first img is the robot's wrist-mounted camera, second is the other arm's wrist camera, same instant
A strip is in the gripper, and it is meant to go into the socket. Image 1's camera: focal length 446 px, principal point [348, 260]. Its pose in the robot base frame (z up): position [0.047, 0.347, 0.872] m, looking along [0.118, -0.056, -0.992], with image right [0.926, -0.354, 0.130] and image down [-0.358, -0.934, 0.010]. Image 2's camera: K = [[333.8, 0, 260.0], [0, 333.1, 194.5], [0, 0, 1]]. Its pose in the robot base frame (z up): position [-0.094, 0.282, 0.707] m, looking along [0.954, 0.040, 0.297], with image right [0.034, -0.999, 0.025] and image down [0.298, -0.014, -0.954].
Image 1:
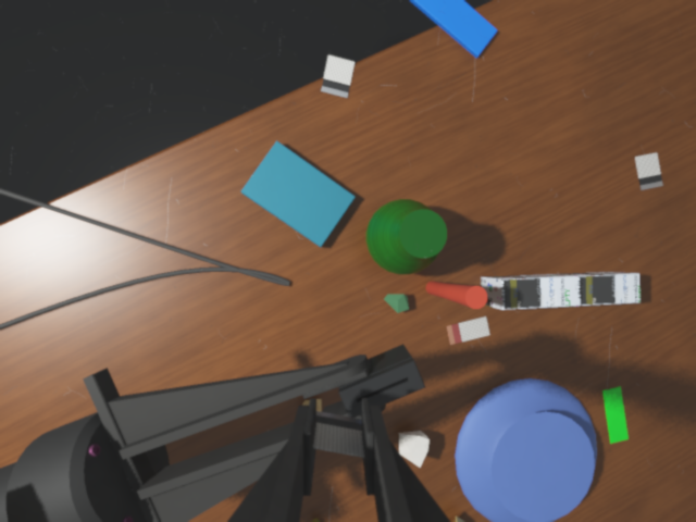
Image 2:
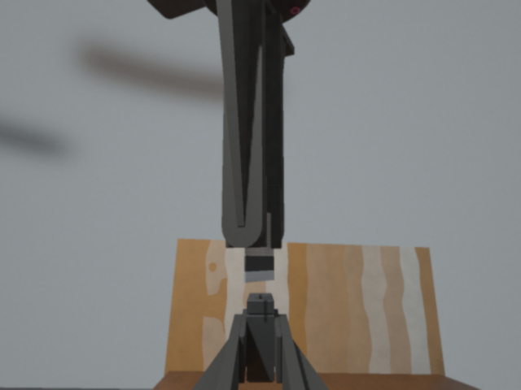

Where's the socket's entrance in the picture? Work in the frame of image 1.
[382, 390]
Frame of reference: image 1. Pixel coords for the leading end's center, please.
[338, 416]
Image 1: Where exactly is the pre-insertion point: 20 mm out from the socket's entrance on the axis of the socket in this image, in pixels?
[388, 409]
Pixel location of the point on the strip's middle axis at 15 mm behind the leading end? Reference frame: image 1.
[338, 433]
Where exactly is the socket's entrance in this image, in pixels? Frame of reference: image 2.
[260, 296]
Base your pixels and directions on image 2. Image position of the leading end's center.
[260, 281]
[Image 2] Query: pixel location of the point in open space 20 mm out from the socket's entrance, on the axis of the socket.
[260, 251]
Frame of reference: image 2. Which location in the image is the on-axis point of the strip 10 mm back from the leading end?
[260, 255]
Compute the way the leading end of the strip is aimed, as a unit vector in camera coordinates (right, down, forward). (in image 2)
[0.00, 0.98, -0.19]
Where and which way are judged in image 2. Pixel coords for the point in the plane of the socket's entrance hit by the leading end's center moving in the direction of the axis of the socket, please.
[260, 301]
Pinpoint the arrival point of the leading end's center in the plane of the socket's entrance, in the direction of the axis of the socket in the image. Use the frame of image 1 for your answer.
[338, 408]
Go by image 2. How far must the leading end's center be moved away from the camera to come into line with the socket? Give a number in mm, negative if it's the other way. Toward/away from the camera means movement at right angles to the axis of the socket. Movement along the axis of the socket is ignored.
17.8
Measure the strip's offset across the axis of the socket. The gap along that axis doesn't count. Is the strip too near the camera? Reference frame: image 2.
Yes
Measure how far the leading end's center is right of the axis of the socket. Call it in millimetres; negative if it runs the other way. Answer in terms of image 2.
-0.1
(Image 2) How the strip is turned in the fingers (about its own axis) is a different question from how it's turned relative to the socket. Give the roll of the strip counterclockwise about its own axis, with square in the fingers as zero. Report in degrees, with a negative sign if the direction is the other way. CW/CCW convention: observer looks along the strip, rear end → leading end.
-11
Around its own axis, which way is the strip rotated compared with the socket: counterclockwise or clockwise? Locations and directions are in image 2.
Clockwise
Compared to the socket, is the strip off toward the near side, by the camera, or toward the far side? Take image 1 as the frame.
Toward the far side, 4.5 mm.
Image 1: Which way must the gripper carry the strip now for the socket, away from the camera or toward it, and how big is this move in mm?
Toward the camera, 4.5 mm.
